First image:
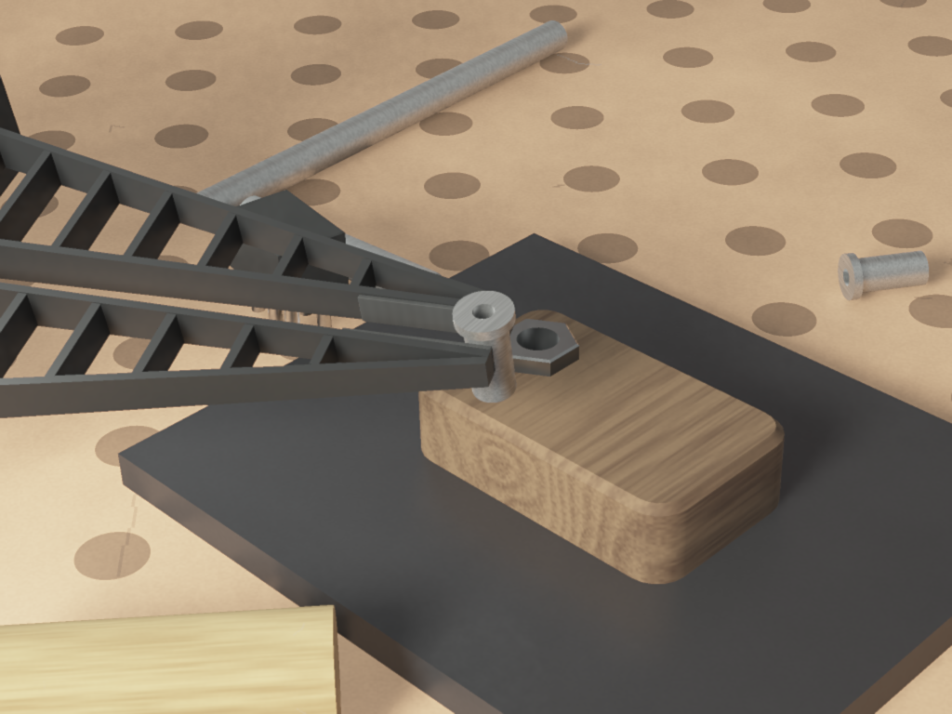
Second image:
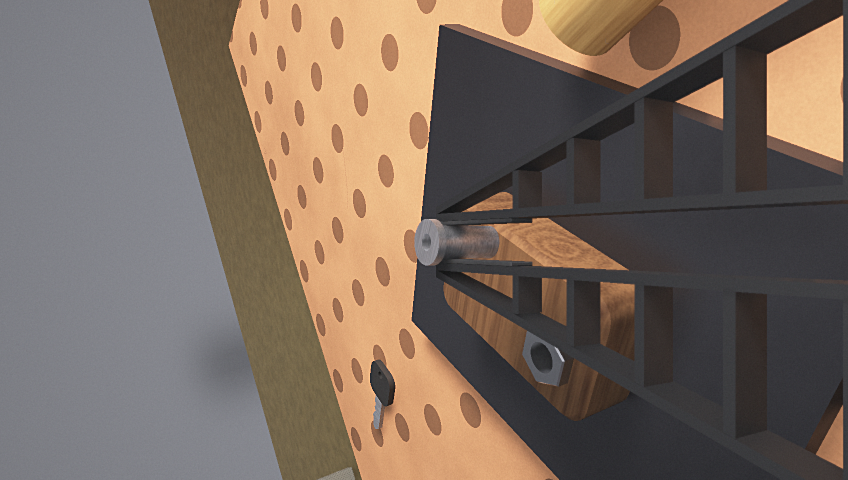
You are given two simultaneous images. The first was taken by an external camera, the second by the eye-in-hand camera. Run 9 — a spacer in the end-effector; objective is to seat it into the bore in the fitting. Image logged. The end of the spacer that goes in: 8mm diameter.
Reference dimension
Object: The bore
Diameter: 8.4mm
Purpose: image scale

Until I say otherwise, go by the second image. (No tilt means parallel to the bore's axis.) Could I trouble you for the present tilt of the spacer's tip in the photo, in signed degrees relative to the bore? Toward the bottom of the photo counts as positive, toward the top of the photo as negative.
+10.1°

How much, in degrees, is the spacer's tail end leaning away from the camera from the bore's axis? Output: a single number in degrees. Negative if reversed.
-4.5
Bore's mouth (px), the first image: (537, 338)
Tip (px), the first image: (494, 387)
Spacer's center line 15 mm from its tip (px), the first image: (485, 325)
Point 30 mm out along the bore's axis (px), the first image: (536, 203)
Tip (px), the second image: (489, 242)
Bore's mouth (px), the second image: (541, 357)
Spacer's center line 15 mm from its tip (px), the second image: (437, 242)
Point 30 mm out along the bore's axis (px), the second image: (443, 393)
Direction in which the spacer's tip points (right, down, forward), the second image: [0.86, 0.00, 0.52]
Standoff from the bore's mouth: 9.8 mm
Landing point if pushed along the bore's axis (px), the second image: (520, 234)
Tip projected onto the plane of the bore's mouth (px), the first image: (495, 431)

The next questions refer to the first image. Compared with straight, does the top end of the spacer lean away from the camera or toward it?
toward

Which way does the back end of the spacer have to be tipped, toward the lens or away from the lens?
Away from the lens

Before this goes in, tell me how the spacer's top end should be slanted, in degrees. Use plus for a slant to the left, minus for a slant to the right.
-4.8°
